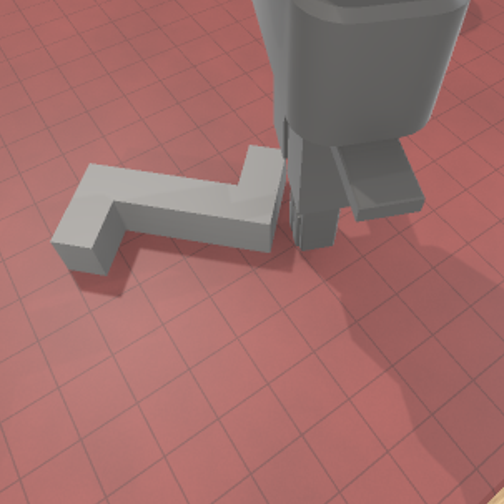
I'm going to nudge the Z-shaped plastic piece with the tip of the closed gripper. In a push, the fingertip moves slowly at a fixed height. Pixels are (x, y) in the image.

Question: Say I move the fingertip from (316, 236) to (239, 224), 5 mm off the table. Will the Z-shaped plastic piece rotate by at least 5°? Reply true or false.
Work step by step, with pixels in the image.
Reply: In the image, it goes mostly left.
The center of mass is at (180, 208). Projected to the push's height, it's at (182, 216).
The push's line passes through the center of mass.
Pushing left, through the center of mass, slides it with almost no turn.
Answer: false
